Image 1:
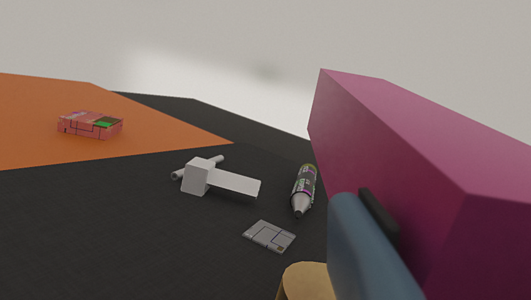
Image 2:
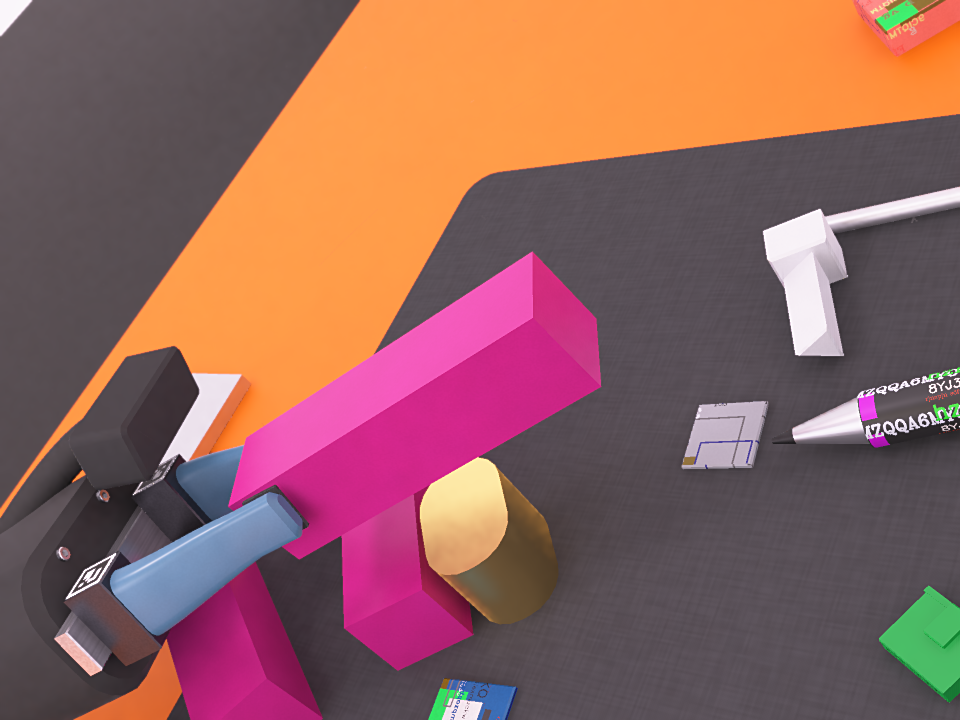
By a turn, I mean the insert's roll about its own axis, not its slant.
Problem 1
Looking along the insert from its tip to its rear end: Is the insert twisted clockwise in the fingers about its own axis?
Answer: no
